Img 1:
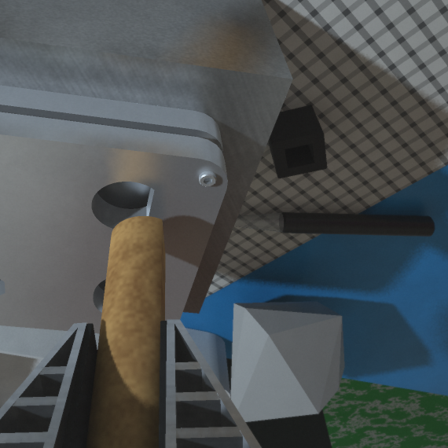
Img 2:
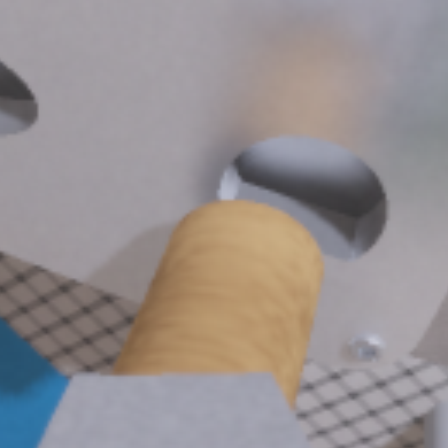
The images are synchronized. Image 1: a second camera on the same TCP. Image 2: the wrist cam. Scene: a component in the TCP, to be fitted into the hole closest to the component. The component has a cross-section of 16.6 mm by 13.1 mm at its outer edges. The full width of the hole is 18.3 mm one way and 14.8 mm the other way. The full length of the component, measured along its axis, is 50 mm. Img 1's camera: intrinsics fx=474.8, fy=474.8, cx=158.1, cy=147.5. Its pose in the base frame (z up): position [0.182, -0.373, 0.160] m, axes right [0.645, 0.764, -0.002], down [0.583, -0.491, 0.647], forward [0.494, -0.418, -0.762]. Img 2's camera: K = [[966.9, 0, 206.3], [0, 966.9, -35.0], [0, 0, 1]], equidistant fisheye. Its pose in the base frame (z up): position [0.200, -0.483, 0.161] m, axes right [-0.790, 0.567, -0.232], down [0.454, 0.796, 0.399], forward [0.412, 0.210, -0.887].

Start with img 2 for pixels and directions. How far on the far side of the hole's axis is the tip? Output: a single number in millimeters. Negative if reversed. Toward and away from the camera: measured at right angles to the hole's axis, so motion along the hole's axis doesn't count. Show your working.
Img 2: tip at [245, 262], hole at [302, 206]
Img 1: tip at [144, 238], hole at [128, 207]
Let g be the gap along the axis, d the offset away from img 2's camera, and s the offset to the right in img 2
s ≈ -4.2 mm
In img 2 it looks 7.3 mm out along the axis: 0.63 g + 0.78 d + 0.03 s = 7.3
In img 1 it looks 4.6 mm across the axis (right is positive): 1.0 d = 4.6
Solving: g = 6.1 mm, d = 4.6 mm
So: 4.6

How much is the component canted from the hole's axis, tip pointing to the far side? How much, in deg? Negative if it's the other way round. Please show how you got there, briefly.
If it were straight, the component would be seen about 43° from end-on
It's seen about 42° from end-on
Its tail end leans 43 - 42 = 1° to the near side, so its tip points to the far side
So: 1

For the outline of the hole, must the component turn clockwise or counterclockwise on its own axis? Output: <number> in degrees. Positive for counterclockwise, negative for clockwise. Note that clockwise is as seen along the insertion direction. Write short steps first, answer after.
Across its tip, its midline runs from [169, 250] to [323, 274]
Matched to the hole, that would run from [171, 237] to [319, 286]
So it's rolled about 13° counterclockwise
So: -13

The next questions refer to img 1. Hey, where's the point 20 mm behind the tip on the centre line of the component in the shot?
[141, 312]

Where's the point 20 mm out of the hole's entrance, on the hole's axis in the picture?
[123, 275]

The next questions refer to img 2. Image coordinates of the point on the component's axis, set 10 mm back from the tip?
[224, 327]

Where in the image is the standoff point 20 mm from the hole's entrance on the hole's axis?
[268, 337]

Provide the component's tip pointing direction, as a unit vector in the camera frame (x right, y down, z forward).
[0.23, -0.38, 0.89]

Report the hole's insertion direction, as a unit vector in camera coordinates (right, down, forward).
[0.23, -0.40, 0.89]

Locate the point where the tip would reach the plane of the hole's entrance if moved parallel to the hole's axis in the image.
[256, 227]

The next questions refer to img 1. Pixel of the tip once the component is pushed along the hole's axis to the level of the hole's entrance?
[145, 219]

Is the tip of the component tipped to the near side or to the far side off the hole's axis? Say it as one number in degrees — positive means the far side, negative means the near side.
0
